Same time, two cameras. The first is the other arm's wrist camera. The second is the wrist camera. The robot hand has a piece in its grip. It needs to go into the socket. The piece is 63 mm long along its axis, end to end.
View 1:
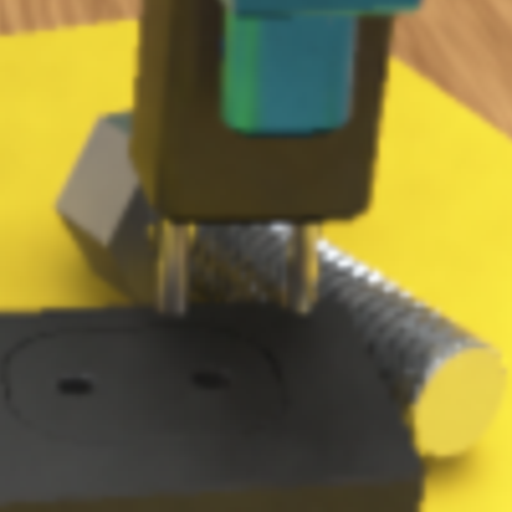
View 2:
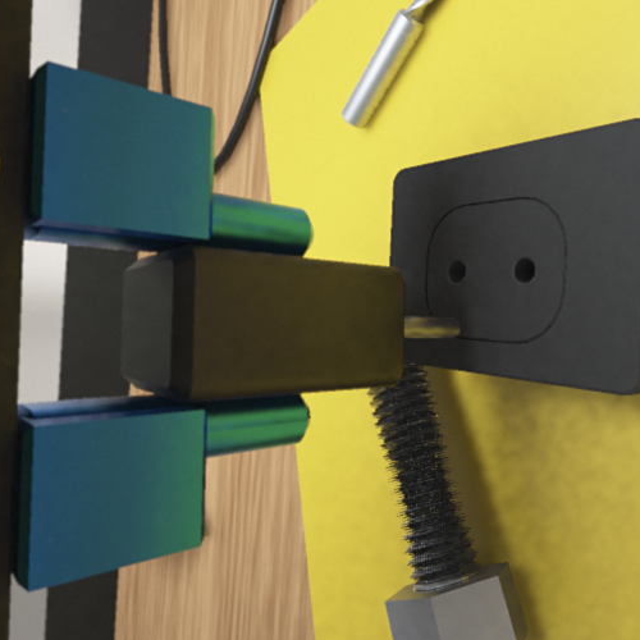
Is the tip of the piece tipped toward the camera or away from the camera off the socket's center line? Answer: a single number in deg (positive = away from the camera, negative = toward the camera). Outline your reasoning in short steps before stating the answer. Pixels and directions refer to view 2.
If it were straight, the piece would be seen about 45° from end-on
It's seen about 47° from end-on
Its tail end leans 47 - 45 = 2° away from the camera, so its tip points toward the camera
Answer: -2

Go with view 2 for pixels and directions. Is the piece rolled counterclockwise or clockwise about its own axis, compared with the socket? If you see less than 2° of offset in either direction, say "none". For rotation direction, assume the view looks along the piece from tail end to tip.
Counterclockwise

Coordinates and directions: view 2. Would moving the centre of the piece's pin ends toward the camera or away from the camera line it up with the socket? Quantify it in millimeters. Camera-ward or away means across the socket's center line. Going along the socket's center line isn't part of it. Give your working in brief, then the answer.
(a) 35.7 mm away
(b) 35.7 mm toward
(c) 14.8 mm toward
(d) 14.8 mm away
View 2: tip at (425, 327), socket at (488, 271)
View 1: tip at (234, 309), socket at (144, 381)
Let g be the gap along the axis, d the offset away from view 2's camera, and s the offset downward in view 2
s ≈ 13.8 mm
In view 2 it looks 12.8 mm out along the axis: 0.63 g + 0.78 d - 0.07 s = 12.8
In view 1 it looks 10.9 mm out along the axis: 0.87 g + 0.07 d + 0.49 s = 10.9
Solving: g = 3.6 mm, d = 14.8 mm
Answer: c
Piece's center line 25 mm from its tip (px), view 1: (250, 151)
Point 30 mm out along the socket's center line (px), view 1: (152, 185)
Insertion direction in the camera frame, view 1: [-0.04, 0.93, 0.38]
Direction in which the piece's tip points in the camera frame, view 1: [-0.08, 0.93, 0.37]
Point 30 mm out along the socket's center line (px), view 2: (386, 258)
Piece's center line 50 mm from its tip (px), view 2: (221, 324)
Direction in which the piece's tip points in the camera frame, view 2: [0.75, 0.03, 0.66]
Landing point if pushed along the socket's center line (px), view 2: (435, 327)
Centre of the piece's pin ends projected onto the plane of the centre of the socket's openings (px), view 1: (233, 330)
